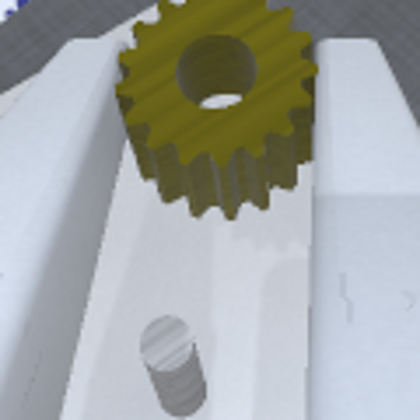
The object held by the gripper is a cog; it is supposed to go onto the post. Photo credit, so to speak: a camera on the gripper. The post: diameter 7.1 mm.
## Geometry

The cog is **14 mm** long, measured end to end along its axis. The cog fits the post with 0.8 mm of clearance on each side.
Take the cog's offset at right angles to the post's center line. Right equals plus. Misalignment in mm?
12.7 mm
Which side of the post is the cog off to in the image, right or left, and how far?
Right, 12.7 mm
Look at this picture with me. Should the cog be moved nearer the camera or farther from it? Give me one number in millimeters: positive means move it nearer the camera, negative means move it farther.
+9.3 mm
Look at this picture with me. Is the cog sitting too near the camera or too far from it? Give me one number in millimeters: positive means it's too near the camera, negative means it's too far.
-9.3 mm
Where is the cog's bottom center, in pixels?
(225,128)
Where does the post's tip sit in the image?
(166,342)
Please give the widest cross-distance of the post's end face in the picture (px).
57
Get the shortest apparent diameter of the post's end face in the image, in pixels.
52
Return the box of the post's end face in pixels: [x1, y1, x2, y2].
[140, 315, 193, 371]
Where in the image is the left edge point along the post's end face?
(140,350)
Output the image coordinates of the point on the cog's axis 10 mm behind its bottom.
(219,89)
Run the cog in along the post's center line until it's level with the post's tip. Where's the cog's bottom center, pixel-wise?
(243,249)
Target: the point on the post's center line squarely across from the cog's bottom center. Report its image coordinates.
(131,235)
